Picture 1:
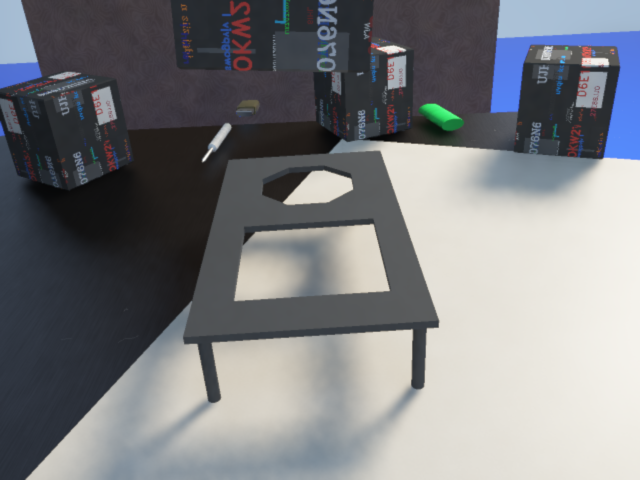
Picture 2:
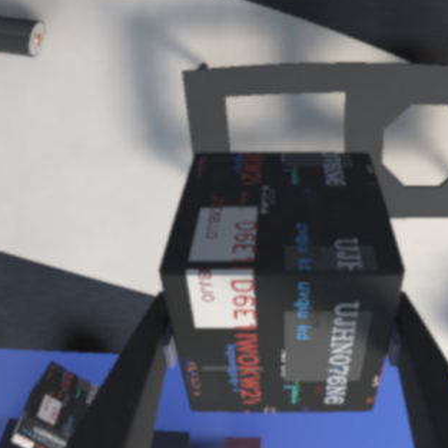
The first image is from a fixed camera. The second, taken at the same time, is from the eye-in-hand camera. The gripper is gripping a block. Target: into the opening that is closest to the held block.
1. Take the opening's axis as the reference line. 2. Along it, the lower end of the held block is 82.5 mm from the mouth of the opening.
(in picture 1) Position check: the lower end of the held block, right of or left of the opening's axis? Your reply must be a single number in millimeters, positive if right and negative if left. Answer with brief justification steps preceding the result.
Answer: Leading end at (279, 51), opening at (310, 255)
Gap along the axis ≈ 82.5 mm
Pushed straight in, it lands at (297, 259)
Its miss has a component of 13.1 px left
Scale that way ≈ 2.46 px/mm
Offset = 13.1 / 2.46 = 5.3 mm
Answer: -5.3

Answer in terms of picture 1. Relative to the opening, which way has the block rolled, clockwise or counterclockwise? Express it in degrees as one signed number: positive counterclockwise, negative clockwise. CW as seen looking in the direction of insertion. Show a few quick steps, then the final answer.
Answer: Across its leading end, its midline runs from (197, 49) to (361, 52)
Matched to the opening, that would run from (197, 50) to (361, 51)
So it's rolled about 2° clockwise
Answer: -2

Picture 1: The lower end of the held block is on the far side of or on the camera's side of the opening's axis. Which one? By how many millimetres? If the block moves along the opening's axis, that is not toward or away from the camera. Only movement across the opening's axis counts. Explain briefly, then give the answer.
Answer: Picture 1: leading end at (279, 51), opening at (310, 255)
Picture 2: leading end at (281, 222), opening at (287, 149)
Let g be the gap along the axis, d the offset away from picture 1's camera, and s the offset to the right in picture 1
s ≈ -5.3 mm
In picture 1 it looks 69.9 mm out along the axis: 0.86 g + 0.51 d + 0.01 s = 69.9
In picture 2 it looks -2.6 mm across the axis (right is positive): 1.0 d + 0.04 s = -2.6
Solving: g = 82.8 mm, d = -2.4 mm
Answer: Camera's side, 2.4 mm

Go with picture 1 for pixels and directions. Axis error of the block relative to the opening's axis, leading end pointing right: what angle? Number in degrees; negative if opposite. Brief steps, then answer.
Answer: Leading end at (279, 51)
10 mm back along its center line: (279, 20)
If it were straight, that would be at (277, 20)
The difference has a component of 2.1 px right
At about 3.02 px/mm, that's 2.1 / 3.02 = 0.7 mm
Its rear end leans asin(0.7 / 10) = 4° that way, so its leading end points left
Answer: -4

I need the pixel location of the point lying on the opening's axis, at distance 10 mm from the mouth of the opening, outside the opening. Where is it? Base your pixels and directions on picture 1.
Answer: (308, 234)

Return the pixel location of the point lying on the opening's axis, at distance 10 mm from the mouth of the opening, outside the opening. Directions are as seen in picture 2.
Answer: (287, 156)

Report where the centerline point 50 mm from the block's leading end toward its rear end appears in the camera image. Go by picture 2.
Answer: (281, 323)

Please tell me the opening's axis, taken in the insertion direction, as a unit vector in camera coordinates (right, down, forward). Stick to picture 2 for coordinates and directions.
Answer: [0.00, -0.62, 0.79]

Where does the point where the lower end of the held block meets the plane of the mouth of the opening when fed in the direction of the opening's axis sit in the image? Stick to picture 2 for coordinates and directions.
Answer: (281, 139)

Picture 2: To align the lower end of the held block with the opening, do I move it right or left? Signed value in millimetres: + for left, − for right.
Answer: -2.7

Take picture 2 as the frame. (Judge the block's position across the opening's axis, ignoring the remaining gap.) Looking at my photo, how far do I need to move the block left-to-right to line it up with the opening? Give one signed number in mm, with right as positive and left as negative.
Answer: +2.7 mm
